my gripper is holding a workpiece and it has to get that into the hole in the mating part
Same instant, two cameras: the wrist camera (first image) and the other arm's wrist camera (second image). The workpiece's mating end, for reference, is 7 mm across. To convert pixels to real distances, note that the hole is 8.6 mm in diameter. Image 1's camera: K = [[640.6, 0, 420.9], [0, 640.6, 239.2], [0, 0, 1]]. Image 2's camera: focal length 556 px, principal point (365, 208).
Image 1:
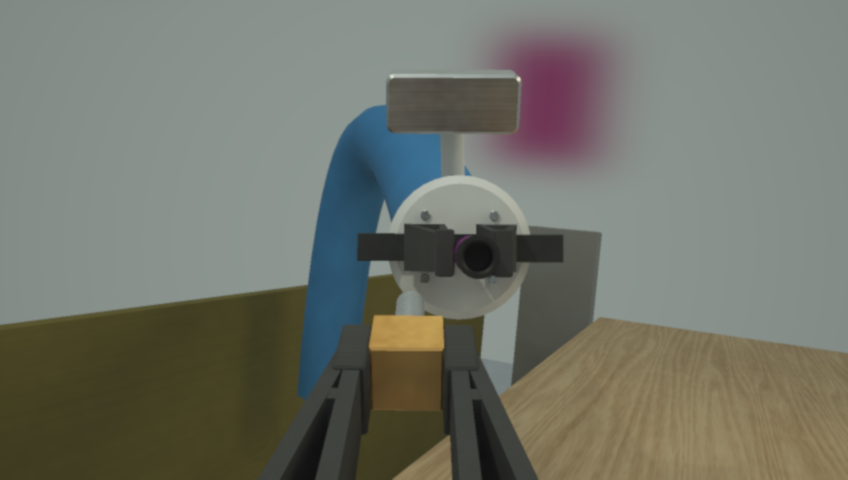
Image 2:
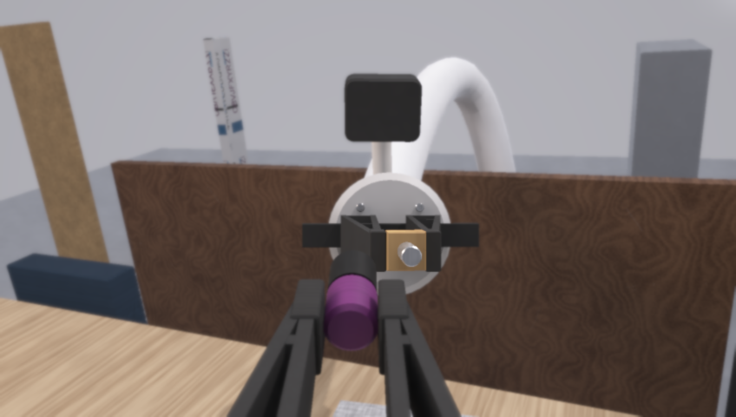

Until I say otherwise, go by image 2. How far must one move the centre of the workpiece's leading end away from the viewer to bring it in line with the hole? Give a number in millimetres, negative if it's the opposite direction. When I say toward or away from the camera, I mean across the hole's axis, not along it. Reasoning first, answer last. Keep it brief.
Leading end at (411, 256), hole at (353, 271)
Gap along the axis ≈ 30.4 mm
Pushed straight in, it lands at (419, 304)
Its miss has a component of 37.3 px away from the viewer
Scale that way ≈ 3.13 px/mm
Offset = 37.3 / 3.13 = 11.9 mm
Answer: -11.9

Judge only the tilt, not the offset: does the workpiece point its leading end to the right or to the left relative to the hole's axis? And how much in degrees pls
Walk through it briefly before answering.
Leading end at (411, 256)
30 mm back along its center line: (404, 249)
If it were straight, that would be at (405, 222)
The difference has a component of 2.9 px to the left
At about 2.58 px/mm, that's 2.9 / 2.58 = 1.1 mm
Its tail end leans asin(1.1 / 30) = 2° that way, so its leading end points to the right
Answer: Right, 2°

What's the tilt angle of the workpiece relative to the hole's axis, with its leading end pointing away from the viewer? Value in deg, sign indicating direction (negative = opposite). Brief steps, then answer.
Leading end at (411, 256)
30 mm back along its center line: (404, 249)
If it were straight, that would be at (405, 222)
The difference has a component of 24.9 px away from the viewer
At about 2.36 px/mm, that's 24.9 / 2.36 = 10.6 mm
Its tail end leans asin(10.6 / 30) = 21° that way, so its leading end points toward the viewer
Answer: -21

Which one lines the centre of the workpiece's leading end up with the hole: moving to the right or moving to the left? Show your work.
Leading end at (411, 256), hole at (353, 271)
Gap along the axis ≈ 30.4 mm
Pushed straight in, it lands at (419, 304)
Its miss has a component of 64.1 px to the right
Scale that way ≈ 3.56 px/mm
Offset = 64.1 / 3.56 = 18.0 mm
Answer: Left
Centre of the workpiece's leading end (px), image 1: (410, 303)
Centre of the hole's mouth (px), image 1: (478, 257)
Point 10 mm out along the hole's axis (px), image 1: (481, 258)
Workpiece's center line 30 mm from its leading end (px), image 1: (407, 369)
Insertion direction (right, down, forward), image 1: [0.02, 0.00, 1.00]
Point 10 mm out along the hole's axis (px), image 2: (353, 255)
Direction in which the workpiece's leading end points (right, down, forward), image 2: [0.01, 0.01, -1.00]
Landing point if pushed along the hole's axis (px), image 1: (414, 292)

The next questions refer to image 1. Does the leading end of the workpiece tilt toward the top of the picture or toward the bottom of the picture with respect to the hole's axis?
Up

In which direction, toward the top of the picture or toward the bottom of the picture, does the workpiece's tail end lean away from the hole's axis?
Down
